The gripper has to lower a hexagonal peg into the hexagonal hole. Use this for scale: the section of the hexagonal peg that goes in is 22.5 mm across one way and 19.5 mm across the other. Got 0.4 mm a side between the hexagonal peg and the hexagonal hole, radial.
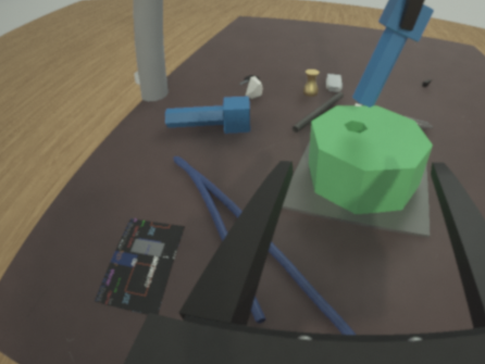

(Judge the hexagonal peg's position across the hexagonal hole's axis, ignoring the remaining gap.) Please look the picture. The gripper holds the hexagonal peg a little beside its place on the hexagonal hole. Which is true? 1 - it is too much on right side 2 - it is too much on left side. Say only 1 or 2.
1
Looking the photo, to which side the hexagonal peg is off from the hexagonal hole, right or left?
Right
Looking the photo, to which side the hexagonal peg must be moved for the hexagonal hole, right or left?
Left
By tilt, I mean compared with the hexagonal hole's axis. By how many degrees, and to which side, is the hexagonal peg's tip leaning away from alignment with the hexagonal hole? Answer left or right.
16 degrees, left
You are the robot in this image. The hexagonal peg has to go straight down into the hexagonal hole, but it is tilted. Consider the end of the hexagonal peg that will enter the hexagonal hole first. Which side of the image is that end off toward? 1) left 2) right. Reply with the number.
1
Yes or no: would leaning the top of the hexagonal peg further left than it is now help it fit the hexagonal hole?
yes
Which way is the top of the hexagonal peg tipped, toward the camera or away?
away
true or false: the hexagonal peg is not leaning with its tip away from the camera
true
